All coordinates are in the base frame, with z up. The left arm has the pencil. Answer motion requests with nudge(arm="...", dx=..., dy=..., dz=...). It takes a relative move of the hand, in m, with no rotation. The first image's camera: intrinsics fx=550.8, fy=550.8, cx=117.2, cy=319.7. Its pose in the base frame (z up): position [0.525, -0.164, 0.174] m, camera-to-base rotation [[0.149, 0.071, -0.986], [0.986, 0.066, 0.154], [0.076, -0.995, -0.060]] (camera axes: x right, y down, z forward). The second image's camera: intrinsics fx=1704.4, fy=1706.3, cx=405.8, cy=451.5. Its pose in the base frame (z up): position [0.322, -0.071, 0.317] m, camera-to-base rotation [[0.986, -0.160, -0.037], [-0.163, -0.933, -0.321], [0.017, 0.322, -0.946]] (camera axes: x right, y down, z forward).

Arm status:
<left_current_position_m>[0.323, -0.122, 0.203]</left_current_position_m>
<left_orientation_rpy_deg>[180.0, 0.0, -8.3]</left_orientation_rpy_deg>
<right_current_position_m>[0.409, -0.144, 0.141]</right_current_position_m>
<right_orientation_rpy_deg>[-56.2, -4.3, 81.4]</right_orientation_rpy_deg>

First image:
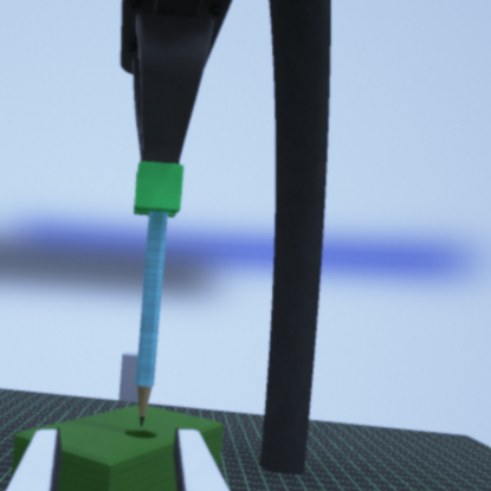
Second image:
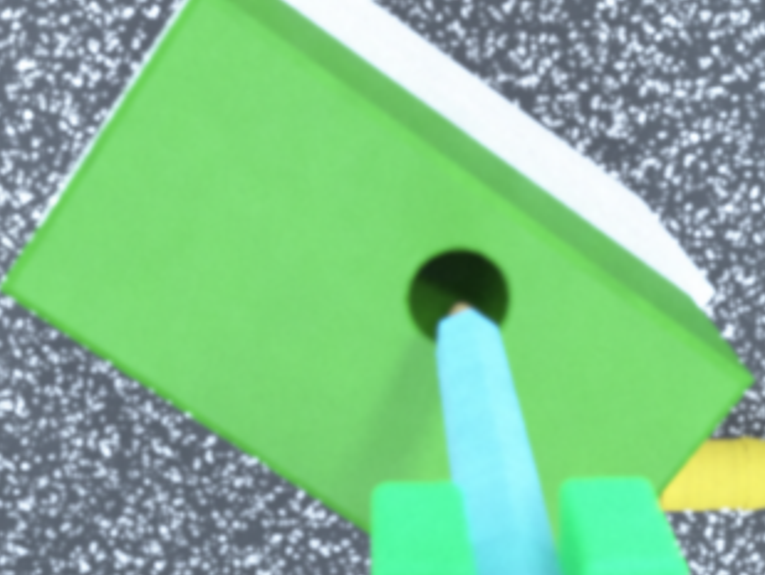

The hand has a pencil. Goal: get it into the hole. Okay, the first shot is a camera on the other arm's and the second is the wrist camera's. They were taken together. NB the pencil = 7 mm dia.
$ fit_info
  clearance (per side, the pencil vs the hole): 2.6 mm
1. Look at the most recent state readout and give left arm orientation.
[180.0, 0.0, -8.3]
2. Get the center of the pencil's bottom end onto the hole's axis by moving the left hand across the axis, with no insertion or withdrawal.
nudge(arm="left", dx=0.000, dy=0.000, dz=0.000)
